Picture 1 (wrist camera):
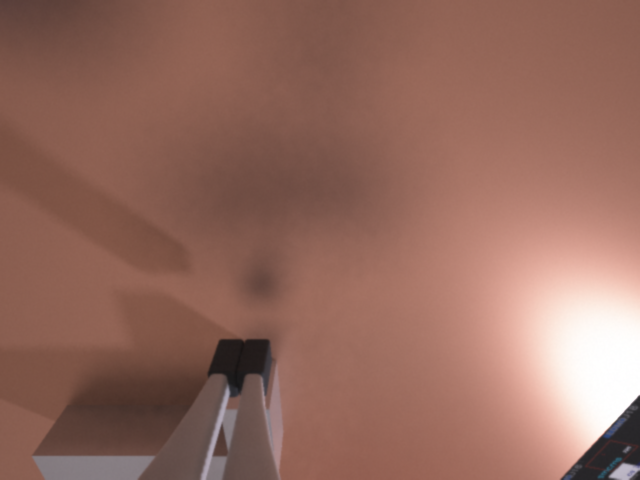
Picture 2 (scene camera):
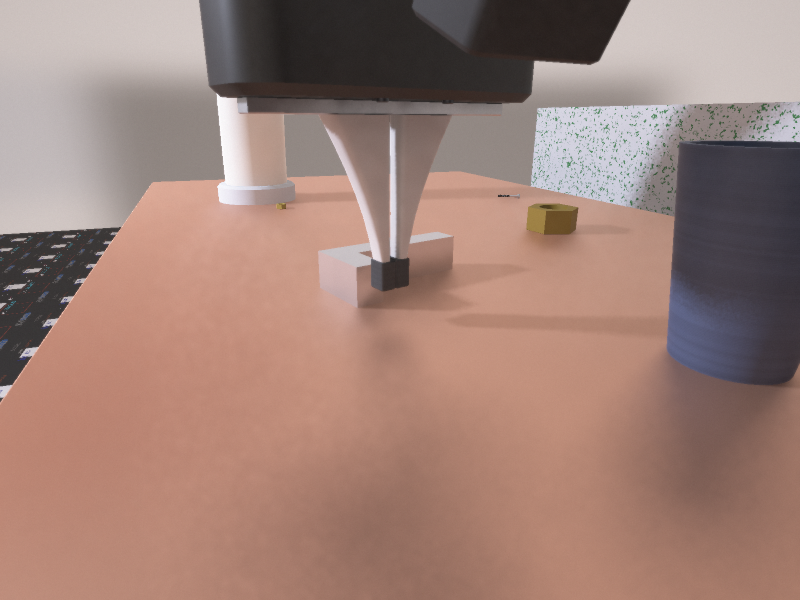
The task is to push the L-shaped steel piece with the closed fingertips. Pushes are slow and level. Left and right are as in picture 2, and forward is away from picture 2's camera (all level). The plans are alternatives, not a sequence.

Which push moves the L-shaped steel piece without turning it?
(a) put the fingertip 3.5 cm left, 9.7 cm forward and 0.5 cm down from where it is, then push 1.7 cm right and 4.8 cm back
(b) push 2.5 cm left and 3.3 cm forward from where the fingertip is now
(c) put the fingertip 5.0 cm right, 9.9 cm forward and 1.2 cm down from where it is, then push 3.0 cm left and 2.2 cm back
(c)
